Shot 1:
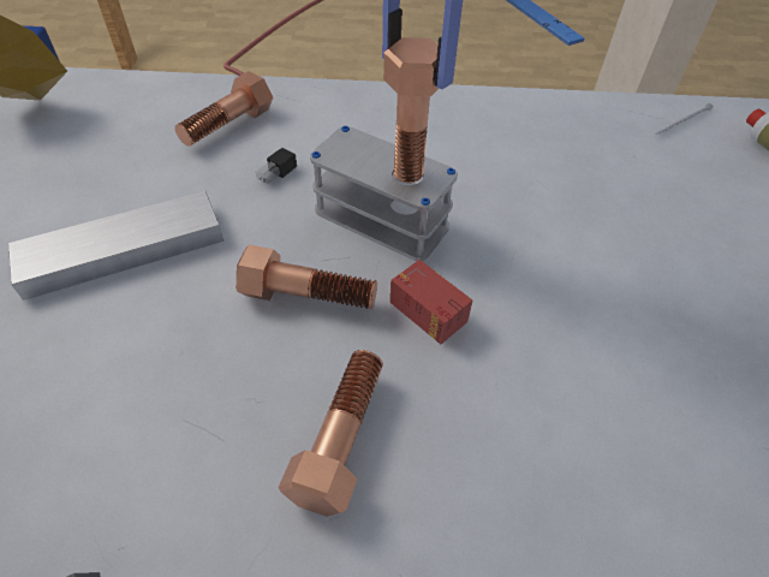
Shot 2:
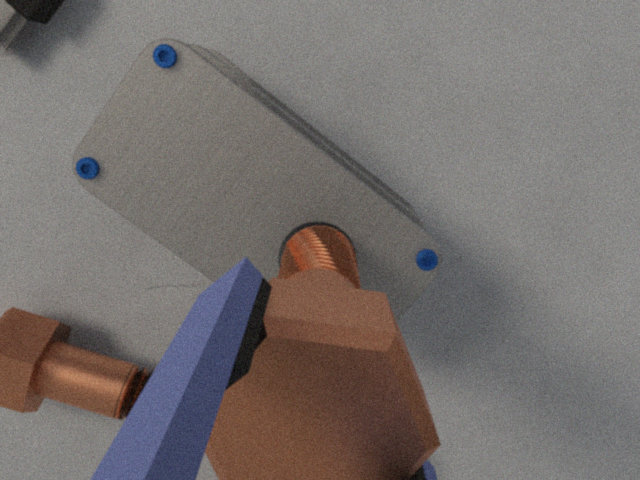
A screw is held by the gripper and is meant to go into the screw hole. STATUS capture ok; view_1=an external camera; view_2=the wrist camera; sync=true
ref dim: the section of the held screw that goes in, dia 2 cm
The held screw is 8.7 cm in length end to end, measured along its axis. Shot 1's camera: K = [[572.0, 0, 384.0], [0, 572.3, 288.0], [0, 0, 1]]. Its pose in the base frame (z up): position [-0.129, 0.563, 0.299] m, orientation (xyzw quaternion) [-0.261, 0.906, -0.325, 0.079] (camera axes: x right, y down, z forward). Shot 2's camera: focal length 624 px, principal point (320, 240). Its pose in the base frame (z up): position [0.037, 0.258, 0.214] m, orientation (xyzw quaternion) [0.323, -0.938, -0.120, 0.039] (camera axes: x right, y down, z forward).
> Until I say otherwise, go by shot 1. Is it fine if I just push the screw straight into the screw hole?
No. Move the screw 1 mm left. Then slide it straight in.
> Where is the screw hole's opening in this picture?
(407, 174)
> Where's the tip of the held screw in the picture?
(408, 174)
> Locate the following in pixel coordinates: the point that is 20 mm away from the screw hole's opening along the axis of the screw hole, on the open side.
(409, 150)
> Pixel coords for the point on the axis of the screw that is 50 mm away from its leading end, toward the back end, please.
(412, 108)
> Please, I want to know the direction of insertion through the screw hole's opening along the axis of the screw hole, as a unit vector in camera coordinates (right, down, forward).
[-0.03, 0.63, 0.78]
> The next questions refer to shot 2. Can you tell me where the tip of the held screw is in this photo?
(319, 259)
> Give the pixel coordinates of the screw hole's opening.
(317, 259)
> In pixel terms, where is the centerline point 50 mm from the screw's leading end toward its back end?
(316, 331)
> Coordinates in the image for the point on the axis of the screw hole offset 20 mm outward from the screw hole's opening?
(316, 282)
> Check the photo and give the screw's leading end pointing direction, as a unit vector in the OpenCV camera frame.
[0.01, -0.25, 0.97]
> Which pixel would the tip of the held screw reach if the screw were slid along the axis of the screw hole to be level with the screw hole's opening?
(319, 259)
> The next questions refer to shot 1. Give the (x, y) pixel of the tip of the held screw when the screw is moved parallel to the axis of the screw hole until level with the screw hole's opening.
(408, 174)
